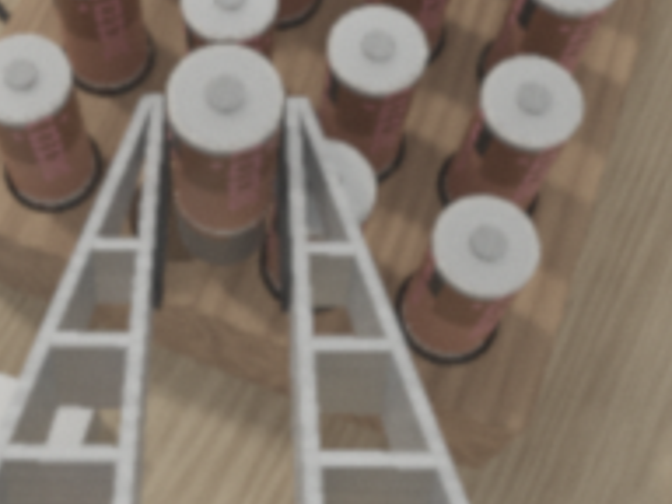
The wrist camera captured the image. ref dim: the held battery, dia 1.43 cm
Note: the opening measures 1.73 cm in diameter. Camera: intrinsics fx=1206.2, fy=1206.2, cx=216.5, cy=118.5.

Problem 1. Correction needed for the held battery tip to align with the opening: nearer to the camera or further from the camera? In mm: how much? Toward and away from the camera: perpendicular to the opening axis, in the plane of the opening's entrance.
Further, 5 mm
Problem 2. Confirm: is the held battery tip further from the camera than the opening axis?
No
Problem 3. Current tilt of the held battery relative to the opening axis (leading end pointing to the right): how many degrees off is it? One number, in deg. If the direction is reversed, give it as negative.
-0.7
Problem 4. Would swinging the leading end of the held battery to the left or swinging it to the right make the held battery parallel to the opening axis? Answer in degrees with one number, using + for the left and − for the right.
-0.7
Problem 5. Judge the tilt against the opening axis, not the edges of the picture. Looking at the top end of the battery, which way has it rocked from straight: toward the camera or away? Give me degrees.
Toward the camera, 1.8°
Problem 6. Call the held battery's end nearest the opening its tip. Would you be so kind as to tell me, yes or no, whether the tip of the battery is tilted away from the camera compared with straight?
Yes
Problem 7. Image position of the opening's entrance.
(179, 213)
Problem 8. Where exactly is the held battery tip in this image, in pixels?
(222, 223)
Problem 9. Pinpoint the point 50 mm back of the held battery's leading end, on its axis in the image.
(225, 95)
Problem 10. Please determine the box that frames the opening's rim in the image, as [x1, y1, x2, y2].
[128, 166, 230, 263]
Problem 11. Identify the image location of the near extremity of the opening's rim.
(182, 262)
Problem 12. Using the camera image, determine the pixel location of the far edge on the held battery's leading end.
(219, 181)
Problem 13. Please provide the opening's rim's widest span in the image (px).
102 px
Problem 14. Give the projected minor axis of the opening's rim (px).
96 px
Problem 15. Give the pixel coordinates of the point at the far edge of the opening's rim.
(176, 166)
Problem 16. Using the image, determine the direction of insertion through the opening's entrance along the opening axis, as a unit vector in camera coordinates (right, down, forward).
[0.01, 0.42, 0.91]
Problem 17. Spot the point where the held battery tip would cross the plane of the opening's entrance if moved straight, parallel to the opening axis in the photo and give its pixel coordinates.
(223, 238)
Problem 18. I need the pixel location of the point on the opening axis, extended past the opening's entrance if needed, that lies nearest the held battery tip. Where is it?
(177, 197)
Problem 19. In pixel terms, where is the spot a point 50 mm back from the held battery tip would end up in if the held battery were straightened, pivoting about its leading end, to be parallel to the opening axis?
(219, 84)
